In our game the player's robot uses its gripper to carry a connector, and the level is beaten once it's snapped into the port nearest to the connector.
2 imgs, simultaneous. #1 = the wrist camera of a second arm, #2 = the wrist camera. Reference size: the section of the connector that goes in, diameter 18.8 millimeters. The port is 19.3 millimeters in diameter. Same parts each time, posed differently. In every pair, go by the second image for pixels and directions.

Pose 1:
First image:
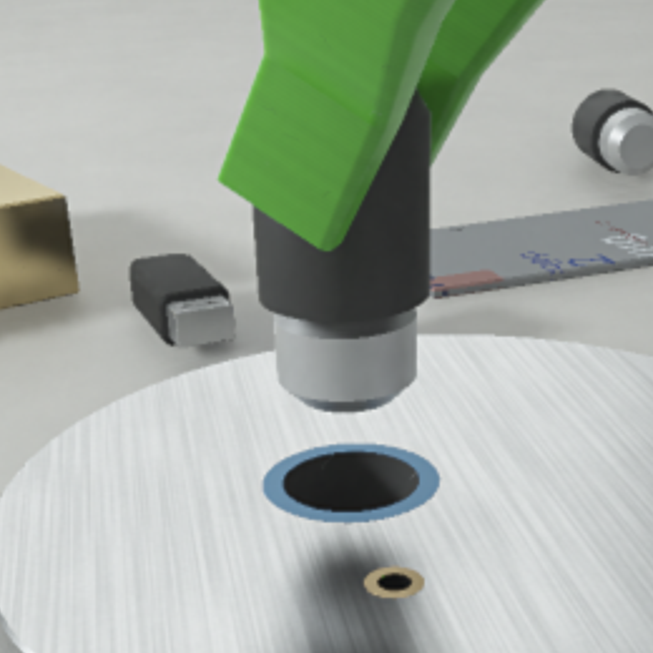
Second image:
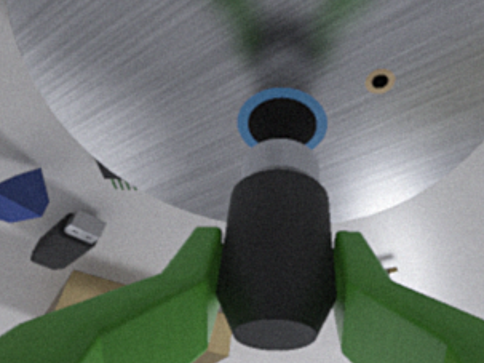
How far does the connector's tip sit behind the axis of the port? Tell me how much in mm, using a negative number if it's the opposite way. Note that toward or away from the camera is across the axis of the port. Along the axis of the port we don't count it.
0
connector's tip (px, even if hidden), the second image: [281, 159]

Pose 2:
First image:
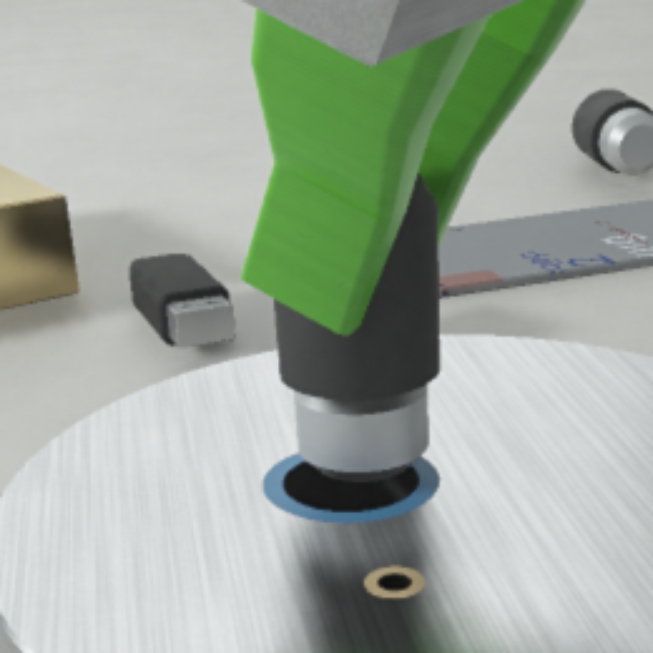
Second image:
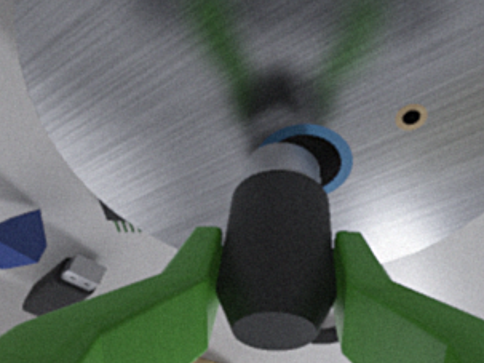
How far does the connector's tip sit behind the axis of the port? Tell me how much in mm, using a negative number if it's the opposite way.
0
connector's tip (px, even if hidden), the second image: [282, 165]

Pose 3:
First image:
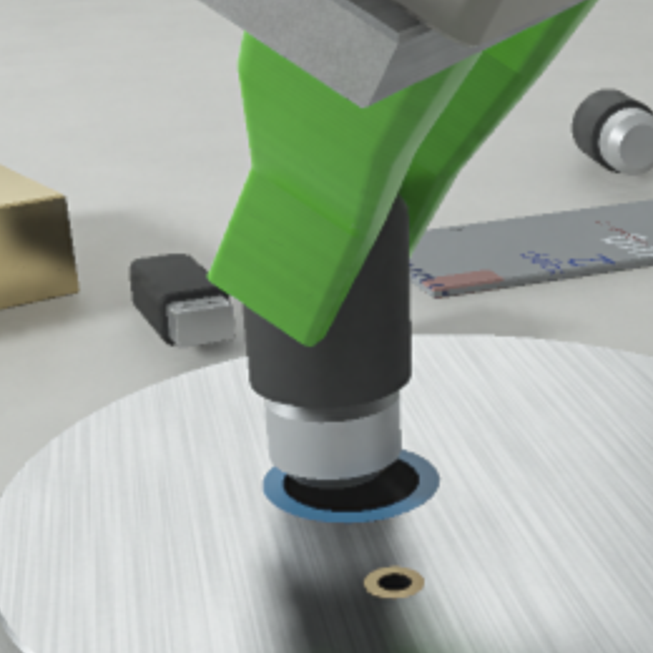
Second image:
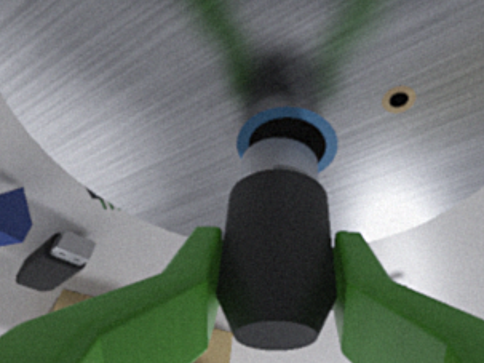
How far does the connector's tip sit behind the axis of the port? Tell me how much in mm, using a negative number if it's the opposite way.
3
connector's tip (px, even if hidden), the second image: [279, 158]

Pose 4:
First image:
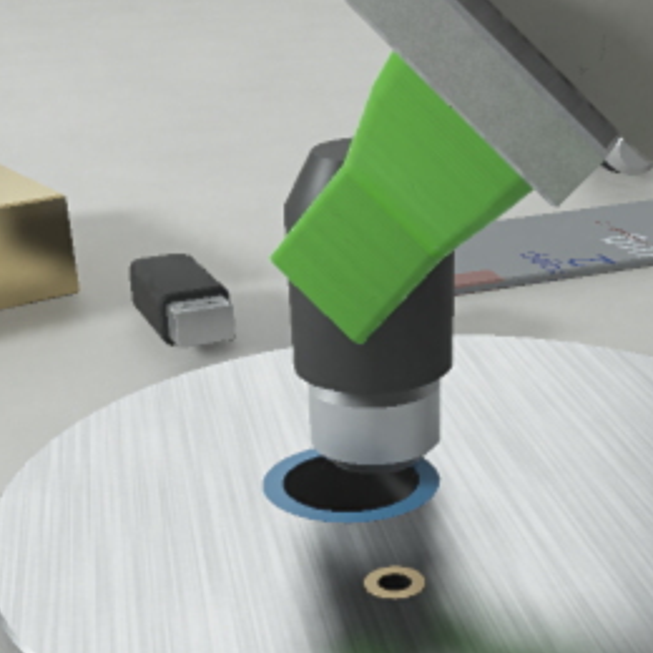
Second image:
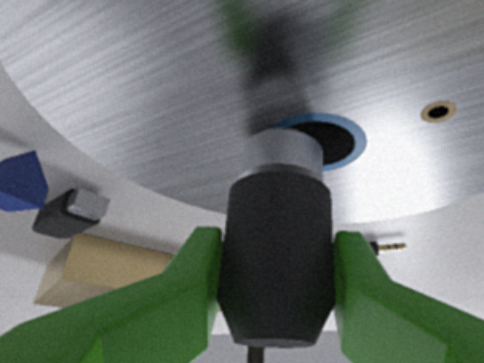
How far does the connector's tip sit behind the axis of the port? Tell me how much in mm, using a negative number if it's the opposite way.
-1
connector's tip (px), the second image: [282, 143]

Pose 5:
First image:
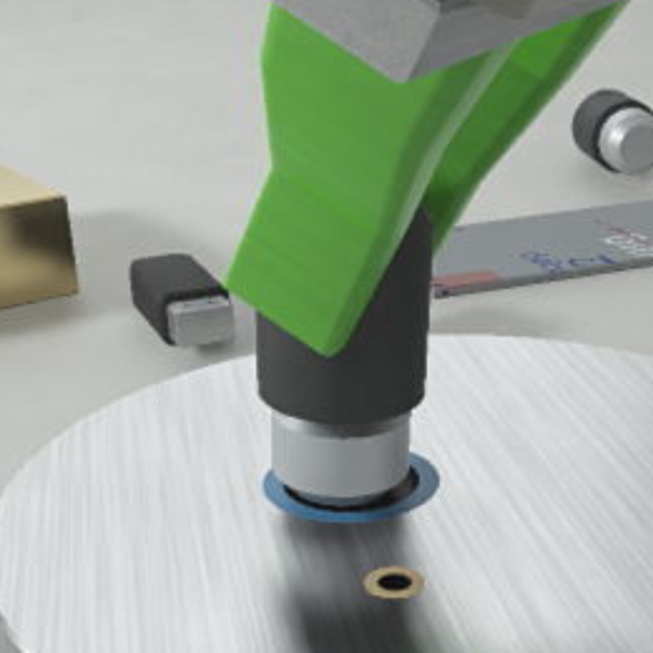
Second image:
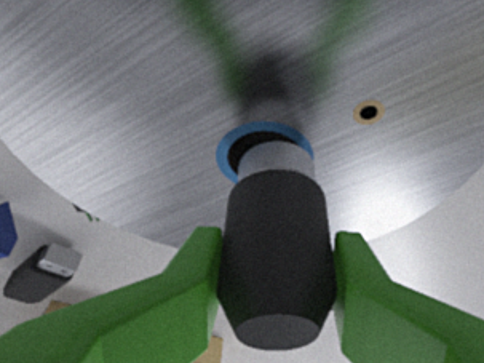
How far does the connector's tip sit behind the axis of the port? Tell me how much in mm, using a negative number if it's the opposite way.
0
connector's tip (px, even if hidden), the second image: [276, 163]
